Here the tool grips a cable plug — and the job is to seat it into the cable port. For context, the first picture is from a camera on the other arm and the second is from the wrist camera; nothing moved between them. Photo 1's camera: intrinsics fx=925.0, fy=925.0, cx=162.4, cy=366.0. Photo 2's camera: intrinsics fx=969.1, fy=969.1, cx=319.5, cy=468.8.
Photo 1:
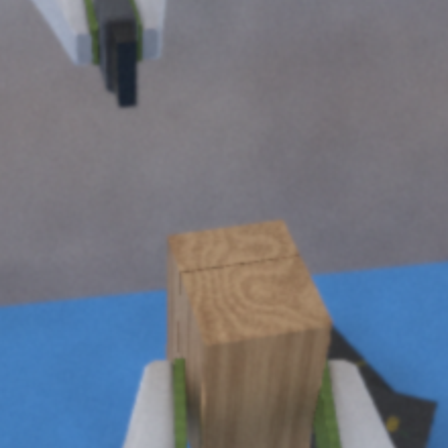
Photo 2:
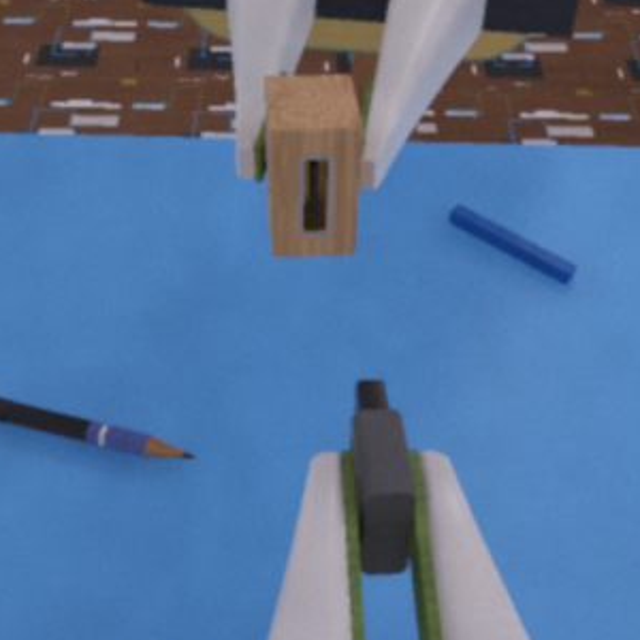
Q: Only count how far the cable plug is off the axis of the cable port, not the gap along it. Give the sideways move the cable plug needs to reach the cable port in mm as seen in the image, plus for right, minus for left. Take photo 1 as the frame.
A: +1.5 mm
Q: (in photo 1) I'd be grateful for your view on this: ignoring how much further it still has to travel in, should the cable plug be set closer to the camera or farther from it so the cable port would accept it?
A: farther
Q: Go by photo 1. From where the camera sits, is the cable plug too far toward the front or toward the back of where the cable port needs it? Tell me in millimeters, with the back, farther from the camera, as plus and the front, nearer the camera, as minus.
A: -2.7 mm
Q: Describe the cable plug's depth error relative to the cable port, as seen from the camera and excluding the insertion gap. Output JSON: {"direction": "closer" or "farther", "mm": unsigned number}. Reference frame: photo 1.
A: {"direction": "closer", "mm": 2.7}
